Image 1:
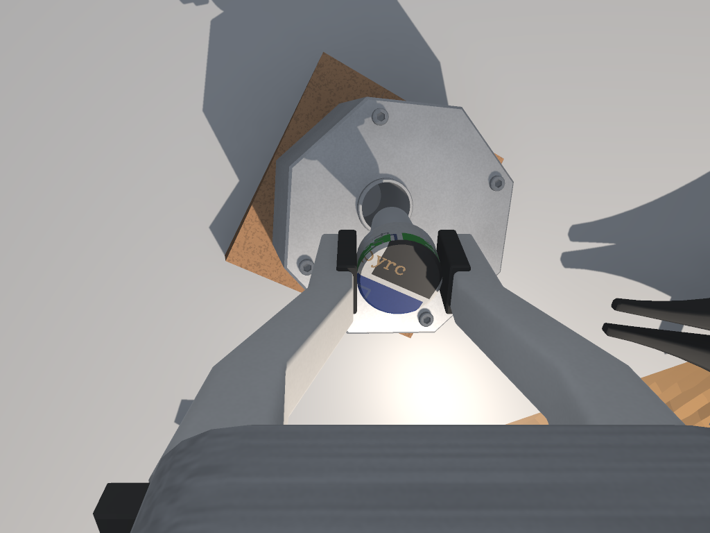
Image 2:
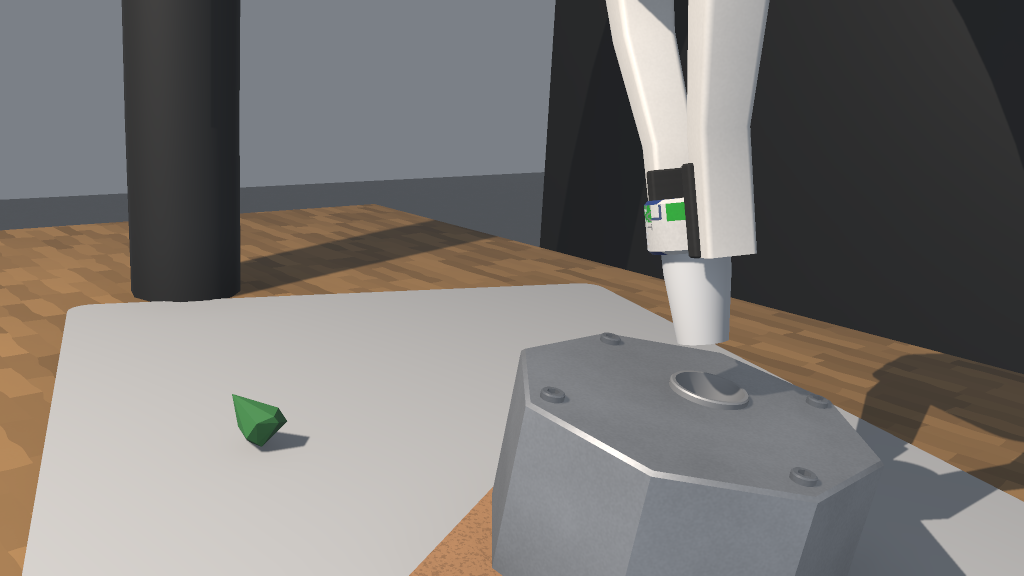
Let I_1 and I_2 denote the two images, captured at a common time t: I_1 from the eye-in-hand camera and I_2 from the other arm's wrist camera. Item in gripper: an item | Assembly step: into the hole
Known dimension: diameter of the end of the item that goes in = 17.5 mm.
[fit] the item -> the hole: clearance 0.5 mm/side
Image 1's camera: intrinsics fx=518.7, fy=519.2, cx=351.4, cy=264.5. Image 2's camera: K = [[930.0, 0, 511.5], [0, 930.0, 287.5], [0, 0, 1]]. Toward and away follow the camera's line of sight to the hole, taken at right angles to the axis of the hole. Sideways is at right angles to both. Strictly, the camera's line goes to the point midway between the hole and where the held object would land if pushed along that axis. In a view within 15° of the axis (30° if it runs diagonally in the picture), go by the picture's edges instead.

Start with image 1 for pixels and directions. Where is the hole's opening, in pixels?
(386, 207)

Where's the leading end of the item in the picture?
(391, 224)

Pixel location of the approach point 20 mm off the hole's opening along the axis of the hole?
(404, 215)

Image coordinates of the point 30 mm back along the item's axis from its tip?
(397, 266)

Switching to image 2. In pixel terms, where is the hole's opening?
(710, 386)

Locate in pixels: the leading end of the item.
(703, 340)

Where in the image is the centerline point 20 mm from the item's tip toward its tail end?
(696, 264)

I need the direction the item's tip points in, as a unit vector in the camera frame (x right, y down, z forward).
[0.10, 0.99, 0.08]

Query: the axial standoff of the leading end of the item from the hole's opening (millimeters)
11.5 mm

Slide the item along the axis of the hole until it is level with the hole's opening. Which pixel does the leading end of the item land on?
(692, 381)

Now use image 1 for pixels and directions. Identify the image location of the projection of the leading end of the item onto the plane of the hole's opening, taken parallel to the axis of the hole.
(381, 219)

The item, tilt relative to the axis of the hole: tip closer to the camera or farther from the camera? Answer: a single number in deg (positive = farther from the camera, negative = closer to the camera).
6

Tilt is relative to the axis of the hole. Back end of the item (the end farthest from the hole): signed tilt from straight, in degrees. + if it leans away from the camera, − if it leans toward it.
-6°

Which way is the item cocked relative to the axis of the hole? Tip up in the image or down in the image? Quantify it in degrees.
Up, 19 deg

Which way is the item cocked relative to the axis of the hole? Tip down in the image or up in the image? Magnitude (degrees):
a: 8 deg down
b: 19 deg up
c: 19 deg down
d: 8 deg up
b

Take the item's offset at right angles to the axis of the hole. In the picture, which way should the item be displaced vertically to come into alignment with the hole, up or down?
Up

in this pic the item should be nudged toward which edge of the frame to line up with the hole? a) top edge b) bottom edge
a

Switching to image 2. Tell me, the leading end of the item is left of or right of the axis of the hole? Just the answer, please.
Left

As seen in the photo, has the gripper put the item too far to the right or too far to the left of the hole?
It has put it too far to the left.
